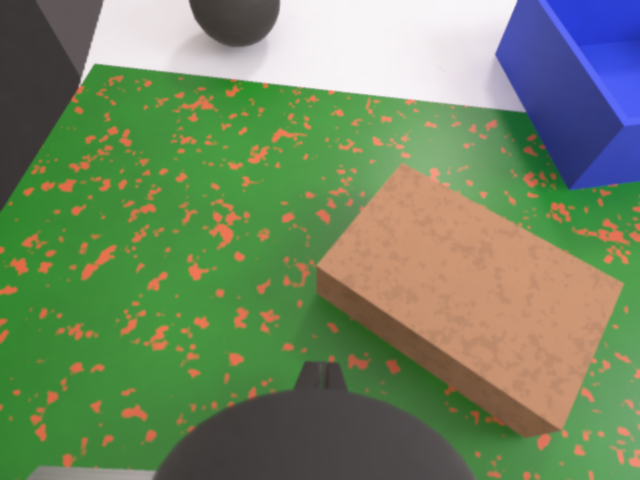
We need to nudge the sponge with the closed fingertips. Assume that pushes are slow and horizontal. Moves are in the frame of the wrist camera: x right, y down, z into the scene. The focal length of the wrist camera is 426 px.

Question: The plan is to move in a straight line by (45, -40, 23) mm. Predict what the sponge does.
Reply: It slides, and turns clockwise by about 20° (seen from above).

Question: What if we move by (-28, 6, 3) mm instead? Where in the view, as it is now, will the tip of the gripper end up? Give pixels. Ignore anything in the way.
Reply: (251, 382)

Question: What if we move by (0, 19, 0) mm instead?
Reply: (321, 417)
